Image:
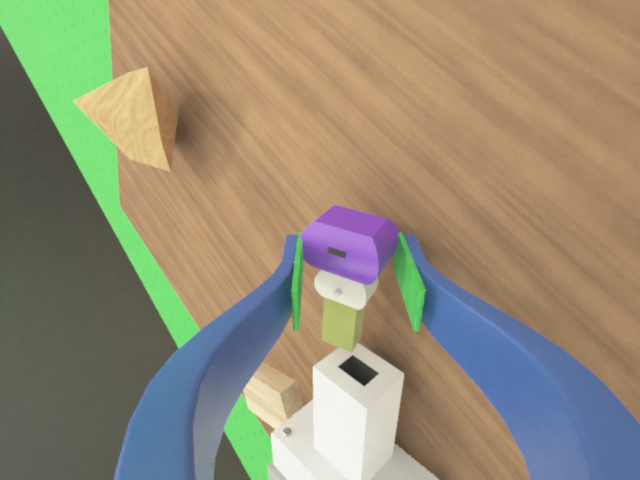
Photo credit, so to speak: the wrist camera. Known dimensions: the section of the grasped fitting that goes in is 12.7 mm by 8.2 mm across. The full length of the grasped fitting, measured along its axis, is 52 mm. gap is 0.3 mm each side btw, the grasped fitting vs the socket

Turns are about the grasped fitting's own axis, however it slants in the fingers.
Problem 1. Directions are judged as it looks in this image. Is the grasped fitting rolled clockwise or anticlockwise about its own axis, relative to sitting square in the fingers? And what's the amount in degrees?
28.5° clockwise
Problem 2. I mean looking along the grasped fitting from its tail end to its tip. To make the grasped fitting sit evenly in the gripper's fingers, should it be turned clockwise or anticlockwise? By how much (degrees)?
28.5° anticlockwise
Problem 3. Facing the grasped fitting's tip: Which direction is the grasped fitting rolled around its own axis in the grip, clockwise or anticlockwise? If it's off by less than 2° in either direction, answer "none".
Anticlockwise
